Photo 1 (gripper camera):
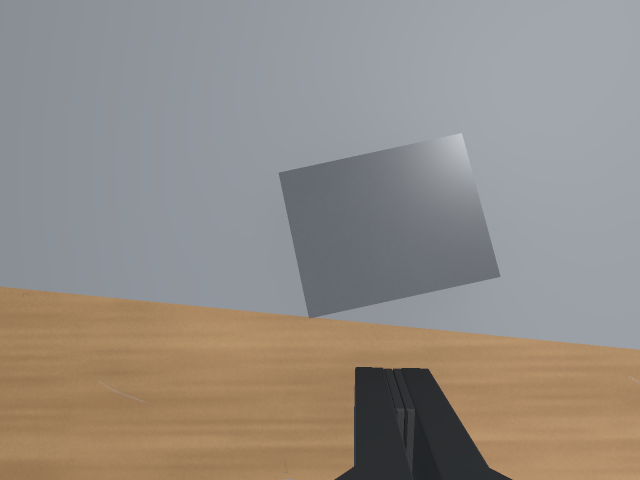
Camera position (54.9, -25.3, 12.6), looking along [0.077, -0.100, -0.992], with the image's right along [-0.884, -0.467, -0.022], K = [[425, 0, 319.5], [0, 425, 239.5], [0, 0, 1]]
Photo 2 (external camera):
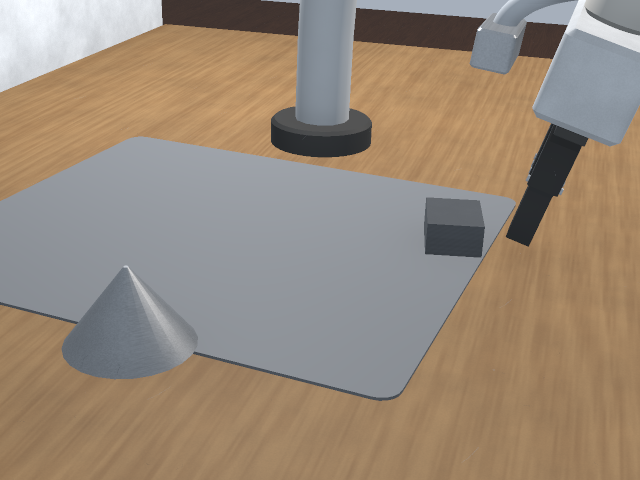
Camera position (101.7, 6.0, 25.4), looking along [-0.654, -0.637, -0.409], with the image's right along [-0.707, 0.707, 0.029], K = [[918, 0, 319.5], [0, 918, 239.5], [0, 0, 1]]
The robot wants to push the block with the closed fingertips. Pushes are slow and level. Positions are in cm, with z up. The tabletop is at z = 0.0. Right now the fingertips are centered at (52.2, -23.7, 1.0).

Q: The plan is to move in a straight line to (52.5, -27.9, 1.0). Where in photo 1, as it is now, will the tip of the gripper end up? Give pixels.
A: (451, 247)

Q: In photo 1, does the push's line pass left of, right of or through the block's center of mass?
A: Right of it

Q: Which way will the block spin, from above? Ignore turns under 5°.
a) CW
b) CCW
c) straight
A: b
